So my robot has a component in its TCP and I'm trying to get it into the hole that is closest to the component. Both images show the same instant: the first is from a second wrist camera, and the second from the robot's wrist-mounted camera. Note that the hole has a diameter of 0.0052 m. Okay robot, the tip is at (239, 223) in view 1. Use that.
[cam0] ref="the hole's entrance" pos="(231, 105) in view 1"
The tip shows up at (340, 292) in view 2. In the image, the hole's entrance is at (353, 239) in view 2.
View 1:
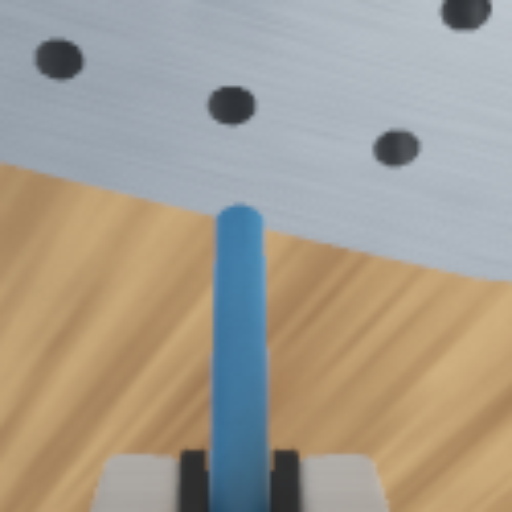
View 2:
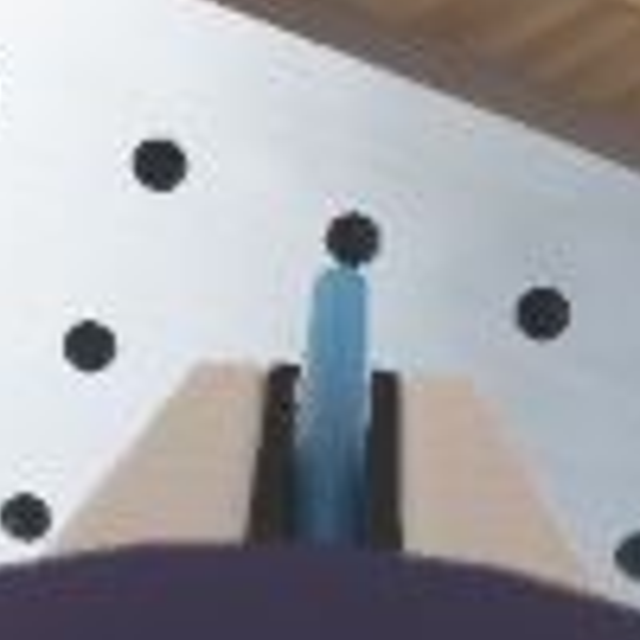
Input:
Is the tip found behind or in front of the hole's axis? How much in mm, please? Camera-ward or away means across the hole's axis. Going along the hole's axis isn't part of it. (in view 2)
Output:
0 mm
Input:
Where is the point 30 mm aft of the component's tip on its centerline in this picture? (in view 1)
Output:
(239, 478)
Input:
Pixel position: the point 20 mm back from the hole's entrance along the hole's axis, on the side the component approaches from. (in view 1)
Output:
(230, 239)
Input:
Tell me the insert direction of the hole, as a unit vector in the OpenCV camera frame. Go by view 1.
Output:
[0.00, -0.57, 0.82]
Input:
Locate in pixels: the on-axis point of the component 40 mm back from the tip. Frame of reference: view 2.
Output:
(326, 501)
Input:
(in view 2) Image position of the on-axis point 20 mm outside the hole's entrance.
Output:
(350, 307)
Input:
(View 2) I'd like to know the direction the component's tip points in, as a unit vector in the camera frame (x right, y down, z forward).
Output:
[0.05, -0.32, 0.95]
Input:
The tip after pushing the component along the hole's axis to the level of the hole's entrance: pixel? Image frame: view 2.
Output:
(343, 234)
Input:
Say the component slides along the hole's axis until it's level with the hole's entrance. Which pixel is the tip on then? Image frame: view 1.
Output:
(240, 109)
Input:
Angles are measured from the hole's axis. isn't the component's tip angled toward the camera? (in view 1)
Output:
no
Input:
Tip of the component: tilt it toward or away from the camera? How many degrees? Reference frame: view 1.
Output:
Toward, 2°
